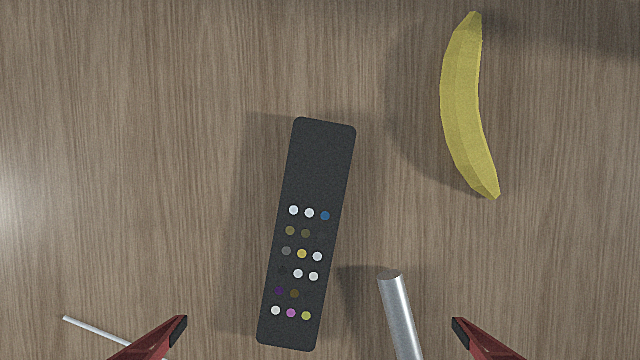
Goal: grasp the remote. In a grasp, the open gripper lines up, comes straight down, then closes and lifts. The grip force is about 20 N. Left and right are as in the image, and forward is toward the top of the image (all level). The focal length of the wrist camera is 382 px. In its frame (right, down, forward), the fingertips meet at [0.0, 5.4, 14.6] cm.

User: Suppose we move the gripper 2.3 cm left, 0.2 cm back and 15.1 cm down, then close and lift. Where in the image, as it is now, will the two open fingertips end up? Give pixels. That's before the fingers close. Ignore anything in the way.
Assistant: [225, 230] and [355, 231]

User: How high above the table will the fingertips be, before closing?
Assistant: 1.1 cm

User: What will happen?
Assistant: It's held firmly, and lifts cleanly.
